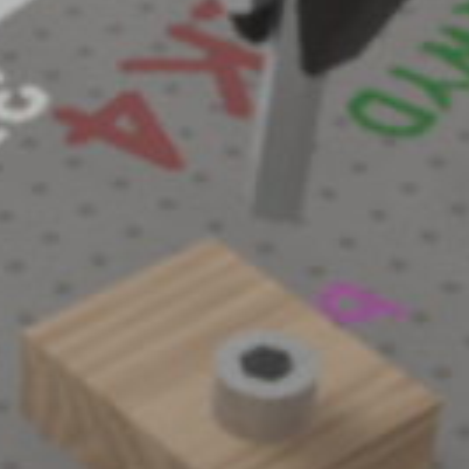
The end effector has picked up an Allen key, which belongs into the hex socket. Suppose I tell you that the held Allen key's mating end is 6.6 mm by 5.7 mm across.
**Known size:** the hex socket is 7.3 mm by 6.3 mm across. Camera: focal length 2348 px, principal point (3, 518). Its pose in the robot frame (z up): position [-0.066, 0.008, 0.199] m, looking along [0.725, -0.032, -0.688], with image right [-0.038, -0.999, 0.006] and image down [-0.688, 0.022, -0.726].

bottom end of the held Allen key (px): (272, 208)
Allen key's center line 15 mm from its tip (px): (290, 96)
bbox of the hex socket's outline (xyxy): [237, 344, 295, 382]
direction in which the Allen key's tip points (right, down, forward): [-0.05, 0.69, 0.72]
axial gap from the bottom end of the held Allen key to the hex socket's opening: 25.2 mm
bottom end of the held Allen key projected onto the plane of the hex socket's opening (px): (253, 383)
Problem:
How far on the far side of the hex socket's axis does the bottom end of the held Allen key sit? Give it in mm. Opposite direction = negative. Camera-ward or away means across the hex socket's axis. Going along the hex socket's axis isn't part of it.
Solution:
-4.0
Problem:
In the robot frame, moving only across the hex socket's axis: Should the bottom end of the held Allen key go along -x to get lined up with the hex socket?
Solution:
no
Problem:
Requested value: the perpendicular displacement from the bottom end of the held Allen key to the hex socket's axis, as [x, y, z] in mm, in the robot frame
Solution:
[3.7, -1.9, 0.0]
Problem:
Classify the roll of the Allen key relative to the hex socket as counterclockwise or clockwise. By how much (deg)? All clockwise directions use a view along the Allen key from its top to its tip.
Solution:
counterclockwise, 1°
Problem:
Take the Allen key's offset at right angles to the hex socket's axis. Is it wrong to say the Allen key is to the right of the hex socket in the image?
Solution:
Yes
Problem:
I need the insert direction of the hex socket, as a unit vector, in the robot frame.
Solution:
[0.00, 0.00, -1.00]
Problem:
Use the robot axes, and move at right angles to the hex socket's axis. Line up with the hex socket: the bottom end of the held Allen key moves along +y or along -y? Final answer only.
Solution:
-y
